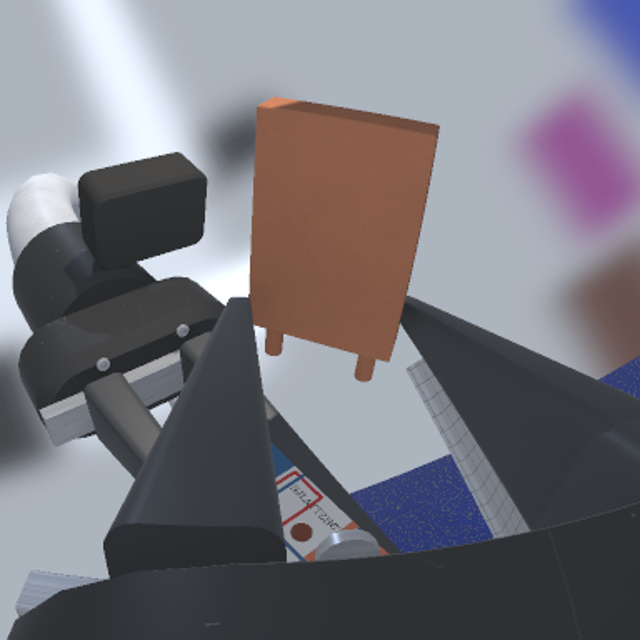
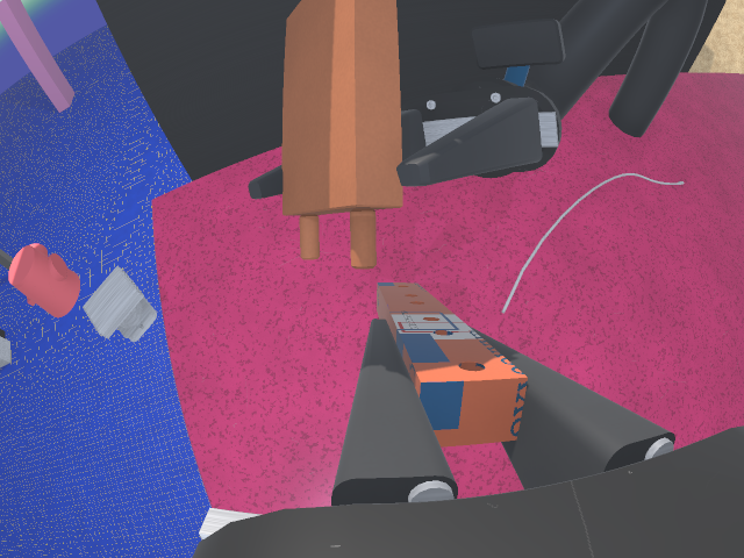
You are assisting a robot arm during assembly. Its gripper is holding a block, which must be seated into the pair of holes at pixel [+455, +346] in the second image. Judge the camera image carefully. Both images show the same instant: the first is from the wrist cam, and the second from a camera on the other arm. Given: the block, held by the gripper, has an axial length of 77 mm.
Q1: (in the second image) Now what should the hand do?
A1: Tilt the block's back end 2° right, pivoting on its tip. Twist it 30° clockwise, as seen from its back end. Move the block 31.9 mm right and 4.3 mm farther from the camera. Then guide it straight in.
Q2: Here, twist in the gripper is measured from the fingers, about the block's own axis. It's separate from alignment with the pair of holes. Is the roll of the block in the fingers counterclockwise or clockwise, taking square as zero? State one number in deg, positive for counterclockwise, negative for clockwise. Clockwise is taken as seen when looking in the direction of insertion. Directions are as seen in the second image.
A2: -25
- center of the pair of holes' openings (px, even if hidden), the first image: (232, 458)
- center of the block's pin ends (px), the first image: (317, 364)
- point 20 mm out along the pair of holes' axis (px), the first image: (231, 417)
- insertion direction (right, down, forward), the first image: [-0.02, 0.86, 0.51]
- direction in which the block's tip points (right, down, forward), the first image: [-0.05, 0.88, 0.48]
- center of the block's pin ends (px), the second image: (333, 262)
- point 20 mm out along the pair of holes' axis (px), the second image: (460, 271)
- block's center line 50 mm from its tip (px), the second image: (331, 68)
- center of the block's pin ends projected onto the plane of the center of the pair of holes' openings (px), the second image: (332, 347)
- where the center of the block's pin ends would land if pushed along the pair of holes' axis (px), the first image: (311, 410)
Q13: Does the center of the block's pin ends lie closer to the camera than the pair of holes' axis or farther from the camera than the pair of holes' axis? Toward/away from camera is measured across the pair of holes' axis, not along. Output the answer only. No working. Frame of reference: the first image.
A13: farther
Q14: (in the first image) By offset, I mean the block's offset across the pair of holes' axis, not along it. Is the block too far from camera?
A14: Yes
